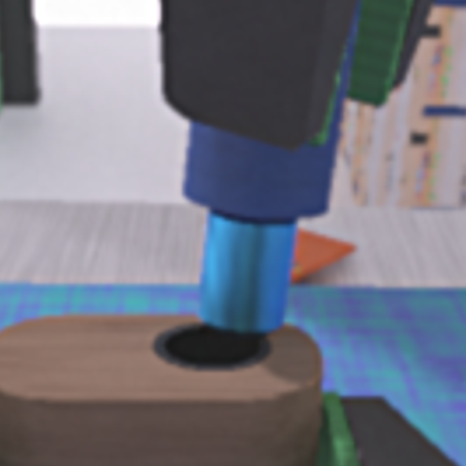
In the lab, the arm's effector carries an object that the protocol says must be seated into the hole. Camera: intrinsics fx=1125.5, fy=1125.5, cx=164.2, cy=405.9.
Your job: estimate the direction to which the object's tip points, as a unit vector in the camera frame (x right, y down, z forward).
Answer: [-0.10, 0.92, 0.39]
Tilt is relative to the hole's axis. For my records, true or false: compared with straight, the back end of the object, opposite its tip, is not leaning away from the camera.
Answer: False
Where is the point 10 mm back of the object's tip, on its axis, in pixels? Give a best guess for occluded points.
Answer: x=250, y=238
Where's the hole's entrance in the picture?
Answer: x=212, y=345
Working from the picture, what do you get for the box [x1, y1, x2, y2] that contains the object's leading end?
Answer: [208, 319, 268, 339]
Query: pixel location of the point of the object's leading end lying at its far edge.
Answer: x=238, y=319
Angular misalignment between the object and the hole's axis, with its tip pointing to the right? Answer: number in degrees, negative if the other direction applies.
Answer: -5
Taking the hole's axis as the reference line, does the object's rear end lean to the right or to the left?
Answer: Right
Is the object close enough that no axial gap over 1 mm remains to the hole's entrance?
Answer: Yes
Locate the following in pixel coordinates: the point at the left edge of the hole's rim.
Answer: x=163, y=344
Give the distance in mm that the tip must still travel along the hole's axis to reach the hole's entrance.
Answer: 0.6 mm
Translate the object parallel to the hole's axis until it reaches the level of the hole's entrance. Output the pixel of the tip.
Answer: x=238, y=334
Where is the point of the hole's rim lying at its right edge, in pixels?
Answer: x=260, y=347
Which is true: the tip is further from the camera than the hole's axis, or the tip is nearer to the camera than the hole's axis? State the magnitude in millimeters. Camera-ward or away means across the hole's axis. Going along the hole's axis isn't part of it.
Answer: 3.3 mm further
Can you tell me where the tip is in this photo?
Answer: x=238, y=329
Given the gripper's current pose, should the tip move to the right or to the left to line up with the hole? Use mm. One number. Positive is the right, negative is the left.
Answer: -2.7
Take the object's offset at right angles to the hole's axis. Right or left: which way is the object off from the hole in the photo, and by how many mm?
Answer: Right, 2.7 mm
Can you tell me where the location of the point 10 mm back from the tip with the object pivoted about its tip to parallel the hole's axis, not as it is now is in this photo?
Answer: x=241, y=240
